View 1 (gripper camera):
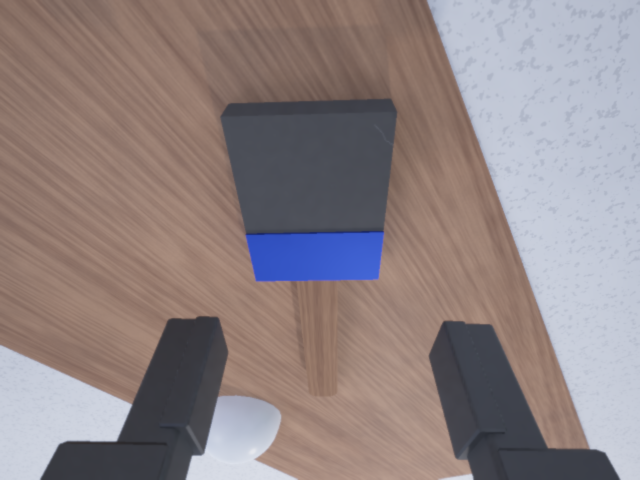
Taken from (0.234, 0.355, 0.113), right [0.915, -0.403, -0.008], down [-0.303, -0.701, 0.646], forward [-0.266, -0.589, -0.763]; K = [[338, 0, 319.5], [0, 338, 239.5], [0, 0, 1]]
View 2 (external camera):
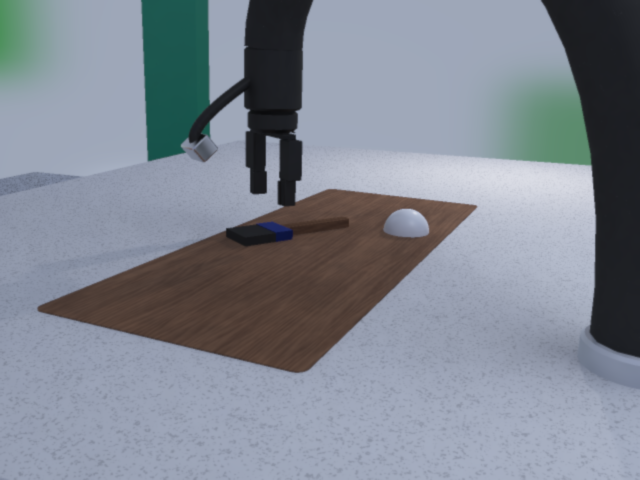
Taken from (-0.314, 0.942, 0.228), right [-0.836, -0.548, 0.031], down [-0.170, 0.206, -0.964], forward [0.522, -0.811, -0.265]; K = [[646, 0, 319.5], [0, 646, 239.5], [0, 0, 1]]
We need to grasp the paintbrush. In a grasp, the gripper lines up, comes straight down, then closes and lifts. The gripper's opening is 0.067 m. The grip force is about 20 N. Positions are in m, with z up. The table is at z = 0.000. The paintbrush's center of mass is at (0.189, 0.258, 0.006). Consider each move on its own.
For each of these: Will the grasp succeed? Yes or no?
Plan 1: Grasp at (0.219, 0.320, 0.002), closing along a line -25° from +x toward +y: Yes
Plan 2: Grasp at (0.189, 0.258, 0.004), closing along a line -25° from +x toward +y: Yes
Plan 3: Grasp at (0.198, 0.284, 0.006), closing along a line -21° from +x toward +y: Yes
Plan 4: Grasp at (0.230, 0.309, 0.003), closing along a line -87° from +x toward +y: No
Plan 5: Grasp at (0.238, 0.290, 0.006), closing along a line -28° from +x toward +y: No
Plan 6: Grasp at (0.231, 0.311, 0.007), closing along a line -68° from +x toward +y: No
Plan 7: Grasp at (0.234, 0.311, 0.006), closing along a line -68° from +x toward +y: No
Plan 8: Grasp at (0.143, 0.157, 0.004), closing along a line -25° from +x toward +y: Yes
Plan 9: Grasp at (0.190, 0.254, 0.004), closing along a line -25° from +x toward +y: Yes
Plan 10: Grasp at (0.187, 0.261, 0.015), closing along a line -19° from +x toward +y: No
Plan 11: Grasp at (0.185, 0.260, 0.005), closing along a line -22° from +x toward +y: Yes
